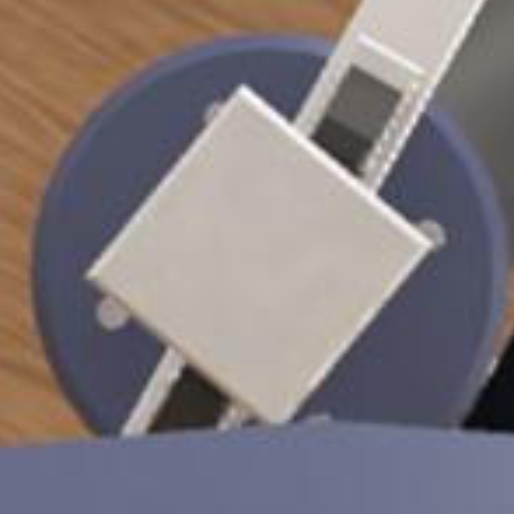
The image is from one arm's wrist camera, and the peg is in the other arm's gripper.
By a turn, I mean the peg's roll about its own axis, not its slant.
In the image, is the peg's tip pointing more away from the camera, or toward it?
Toward
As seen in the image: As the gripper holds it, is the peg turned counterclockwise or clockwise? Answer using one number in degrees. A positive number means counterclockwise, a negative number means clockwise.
-10
